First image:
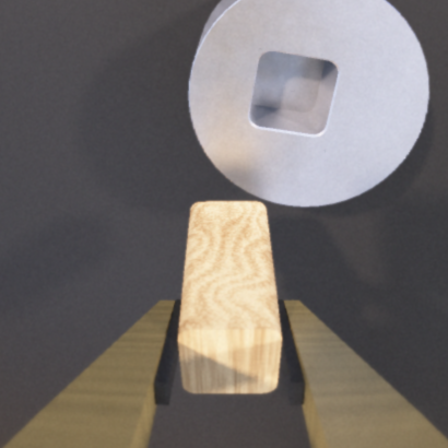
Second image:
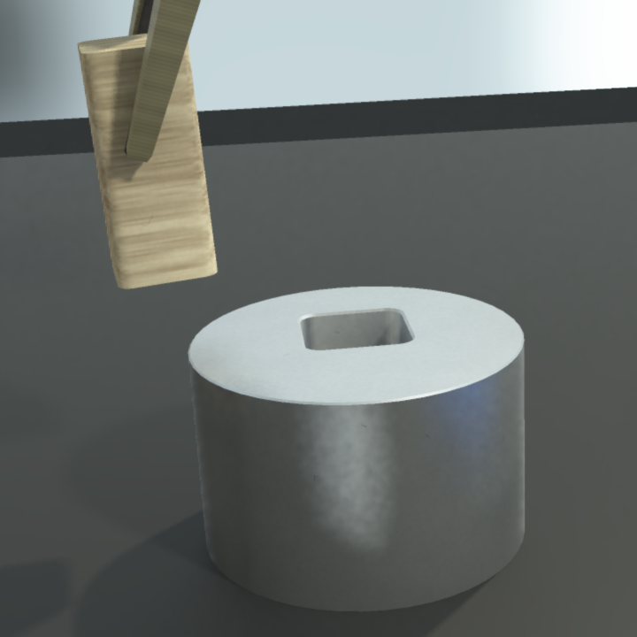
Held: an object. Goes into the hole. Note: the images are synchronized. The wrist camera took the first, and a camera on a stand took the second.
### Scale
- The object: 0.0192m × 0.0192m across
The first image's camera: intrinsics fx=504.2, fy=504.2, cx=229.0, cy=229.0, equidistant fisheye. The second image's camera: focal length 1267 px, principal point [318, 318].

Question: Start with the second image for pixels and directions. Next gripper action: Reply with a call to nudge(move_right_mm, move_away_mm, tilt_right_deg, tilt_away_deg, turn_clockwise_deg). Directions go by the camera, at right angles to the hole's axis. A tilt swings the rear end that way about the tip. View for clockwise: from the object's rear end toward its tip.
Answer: nudge(36.1, -10.8, 2, 1, 8)
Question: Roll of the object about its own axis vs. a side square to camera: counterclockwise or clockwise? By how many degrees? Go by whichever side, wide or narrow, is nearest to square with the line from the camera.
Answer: 4° counterclockwise
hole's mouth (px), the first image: [293, 94]
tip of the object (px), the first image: [228, 233]
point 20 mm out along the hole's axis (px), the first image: [304, 121]
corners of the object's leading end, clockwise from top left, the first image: [190, 201], [266, 201], [263, 261], [193, 262]
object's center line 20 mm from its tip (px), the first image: [228, 283]
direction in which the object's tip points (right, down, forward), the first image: [-0.01, -0.57, 0.82]
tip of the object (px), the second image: [163, 268]
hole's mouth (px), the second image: [354, 328]
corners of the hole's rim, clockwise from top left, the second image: [298, 315], [399, 307], [415, 341], [306, 350]
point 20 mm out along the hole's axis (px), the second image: [349, 227]
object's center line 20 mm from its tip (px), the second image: [149, 169]
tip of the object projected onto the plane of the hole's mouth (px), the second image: [169, 323]
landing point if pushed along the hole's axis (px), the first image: [228, 210]
